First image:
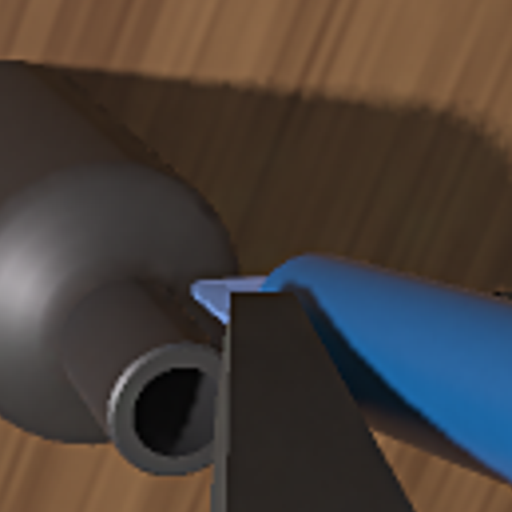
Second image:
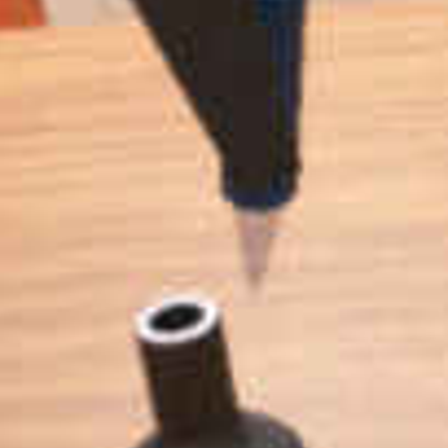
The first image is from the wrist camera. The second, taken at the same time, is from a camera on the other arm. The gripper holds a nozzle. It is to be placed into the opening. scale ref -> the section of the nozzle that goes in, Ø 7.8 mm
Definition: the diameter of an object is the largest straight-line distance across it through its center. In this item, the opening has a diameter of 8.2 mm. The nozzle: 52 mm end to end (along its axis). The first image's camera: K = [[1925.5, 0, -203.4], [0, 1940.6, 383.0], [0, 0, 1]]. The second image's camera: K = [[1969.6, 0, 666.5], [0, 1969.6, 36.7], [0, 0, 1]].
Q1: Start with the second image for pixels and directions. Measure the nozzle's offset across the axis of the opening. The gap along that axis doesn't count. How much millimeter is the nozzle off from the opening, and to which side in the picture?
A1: 11.5 mm to the right
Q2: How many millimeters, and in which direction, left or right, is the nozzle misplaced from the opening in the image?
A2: 11.5 mm, right
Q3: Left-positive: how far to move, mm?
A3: 11.5 mm
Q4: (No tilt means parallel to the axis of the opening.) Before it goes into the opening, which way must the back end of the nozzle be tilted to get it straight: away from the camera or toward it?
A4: The back end must be tilted 9° away from the camera.
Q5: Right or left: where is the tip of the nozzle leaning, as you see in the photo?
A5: left
